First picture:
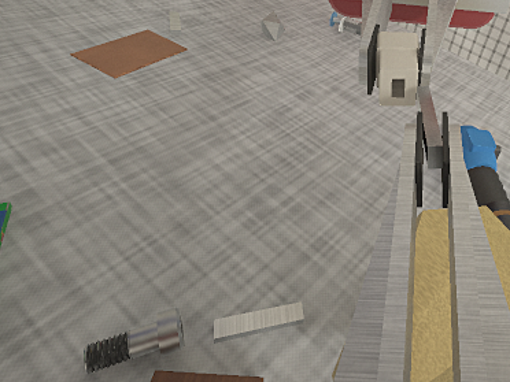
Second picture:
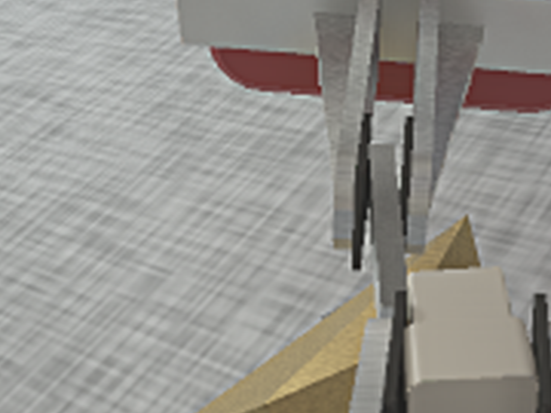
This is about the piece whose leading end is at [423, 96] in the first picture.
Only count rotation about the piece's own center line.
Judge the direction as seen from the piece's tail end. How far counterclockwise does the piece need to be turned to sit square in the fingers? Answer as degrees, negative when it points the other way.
-1

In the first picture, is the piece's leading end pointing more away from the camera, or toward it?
Away
